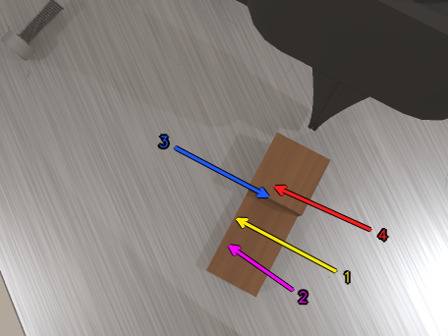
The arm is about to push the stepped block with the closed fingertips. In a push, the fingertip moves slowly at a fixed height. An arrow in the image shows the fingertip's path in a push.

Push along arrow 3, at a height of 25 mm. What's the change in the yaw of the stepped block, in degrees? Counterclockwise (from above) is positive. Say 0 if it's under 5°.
0

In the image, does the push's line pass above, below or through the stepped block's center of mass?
Through it
